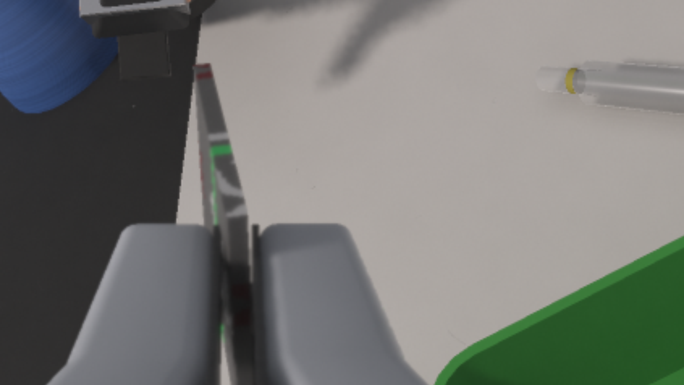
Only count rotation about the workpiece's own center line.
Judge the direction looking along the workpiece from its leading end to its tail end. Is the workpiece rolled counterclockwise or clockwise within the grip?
Clockwise
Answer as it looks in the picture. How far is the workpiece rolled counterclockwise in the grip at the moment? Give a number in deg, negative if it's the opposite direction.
2
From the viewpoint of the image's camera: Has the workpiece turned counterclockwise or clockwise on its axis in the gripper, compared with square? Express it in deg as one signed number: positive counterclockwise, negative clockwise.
2
